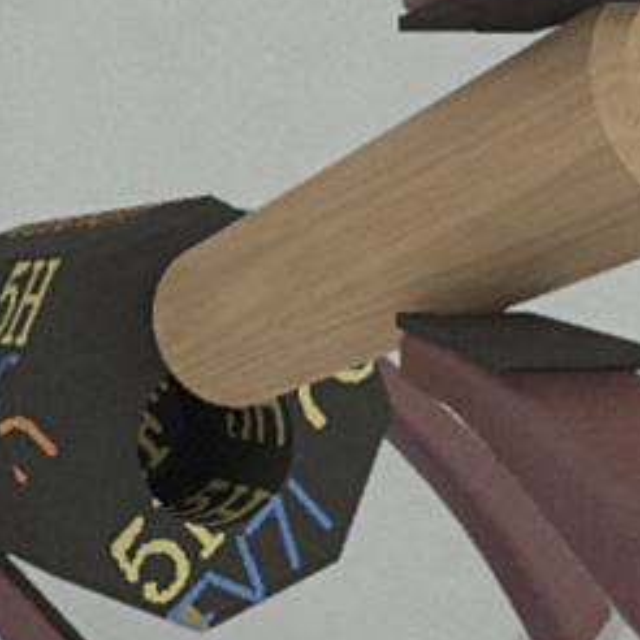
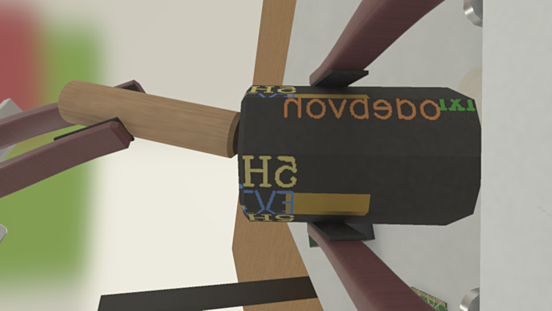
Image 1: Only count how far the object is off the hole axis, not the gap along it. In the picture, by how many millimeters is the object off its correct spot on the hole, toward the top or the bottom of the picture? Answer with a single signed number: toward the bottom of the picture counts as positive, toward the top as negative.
-15 mm

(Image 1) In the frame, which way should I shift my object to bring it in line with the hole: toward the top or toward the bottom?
bottom

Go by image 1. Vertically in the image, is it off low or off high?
High

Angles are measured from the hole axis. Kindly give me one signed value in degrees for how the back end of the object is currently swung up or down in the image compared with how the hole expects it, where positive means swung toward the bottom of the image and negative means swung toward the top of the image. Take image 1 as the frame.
-13°

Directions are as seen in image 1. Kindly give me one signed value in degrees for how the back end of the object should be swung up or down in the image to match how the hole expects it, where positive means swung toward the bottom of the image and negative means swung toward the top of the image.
+13°

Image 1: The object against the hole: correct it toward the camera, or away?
away

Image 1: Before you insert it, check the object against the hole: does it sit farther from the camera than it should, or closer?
Closer
